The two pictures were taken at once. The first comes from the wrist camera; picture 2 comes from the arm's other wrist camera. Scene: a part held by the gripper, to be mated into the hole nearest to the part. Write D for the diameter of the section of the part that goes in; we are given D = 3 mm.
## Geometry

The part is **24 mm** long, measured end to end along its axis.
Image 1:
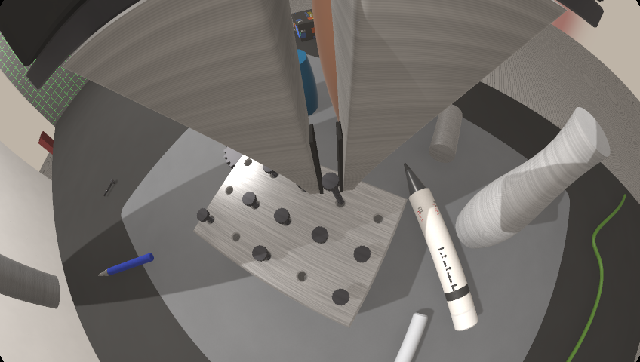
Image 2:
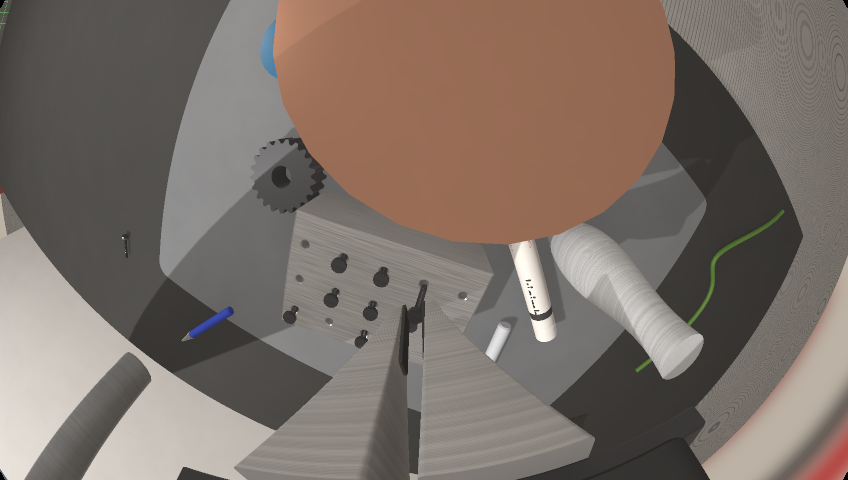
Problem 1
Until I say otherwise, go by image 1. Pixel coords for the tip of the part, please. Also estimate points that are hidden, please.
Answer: (341, 201)
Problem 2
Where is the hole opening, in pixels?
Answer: (340, 202)
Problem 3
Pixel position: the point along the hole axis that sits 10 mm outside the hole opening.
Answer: (339, 194)
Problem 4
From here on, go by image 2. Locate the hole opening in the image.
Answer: (423, 284)
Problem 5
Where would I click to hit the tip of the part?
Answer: (424, 286)
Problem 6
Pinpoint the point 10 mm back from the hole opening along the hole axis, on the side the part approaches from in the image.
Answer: (423, 295)
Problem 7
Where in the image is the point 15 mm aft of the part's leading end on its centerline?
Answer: (418, 304)
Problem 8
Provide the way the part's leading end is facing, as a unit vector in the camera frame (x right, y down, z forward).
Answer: [0.16, -0.38, 0.91]
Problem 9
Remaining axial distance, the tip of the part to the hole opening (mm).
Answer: 2 mm
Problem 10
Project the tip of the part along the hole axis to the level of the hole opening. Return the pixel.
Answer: (424, 284)
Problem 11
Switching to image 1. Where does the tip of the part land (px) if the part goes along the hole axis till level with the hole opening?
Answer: (341, 203)
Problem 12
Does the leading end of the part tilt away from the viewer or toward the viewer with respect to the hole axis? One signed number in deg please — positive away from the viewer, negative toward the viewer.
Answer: 0
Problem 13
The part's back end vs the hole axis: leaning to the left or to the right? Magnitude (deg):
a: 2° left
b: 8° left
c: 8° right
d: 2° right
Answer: b
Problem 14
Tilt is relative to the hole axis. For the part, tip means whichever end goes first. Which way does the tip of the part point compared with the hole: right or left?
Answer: Right
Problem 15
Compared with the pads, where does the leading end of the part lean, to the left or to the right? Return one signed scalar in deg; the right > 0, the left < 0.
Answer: 10
